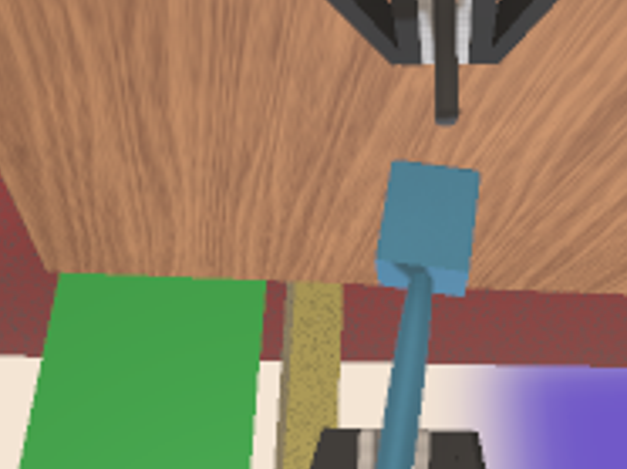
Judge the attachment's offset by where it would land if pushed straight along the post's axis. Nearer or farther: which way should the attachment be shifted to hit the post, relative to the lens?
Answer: Nearer
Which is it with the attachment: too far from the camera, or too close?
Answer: Too far from the camera, 3 mm.
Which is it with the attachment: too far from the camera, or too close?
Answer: Too far from the camera, 3 mm.
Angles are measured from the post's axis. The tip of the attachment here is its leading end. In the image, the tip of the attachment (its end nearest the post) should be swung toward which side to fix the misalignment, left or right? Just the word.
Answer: left
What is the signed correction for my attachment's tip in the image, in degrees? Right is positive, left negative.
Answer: -9°
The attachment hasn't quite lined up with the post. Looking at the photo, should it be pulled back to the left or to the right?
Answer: It should be pulled back to the right.
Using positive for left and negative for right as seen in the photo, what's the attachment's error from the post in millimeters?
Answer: +2 mm
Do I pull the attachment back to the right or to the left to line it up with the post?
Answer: right
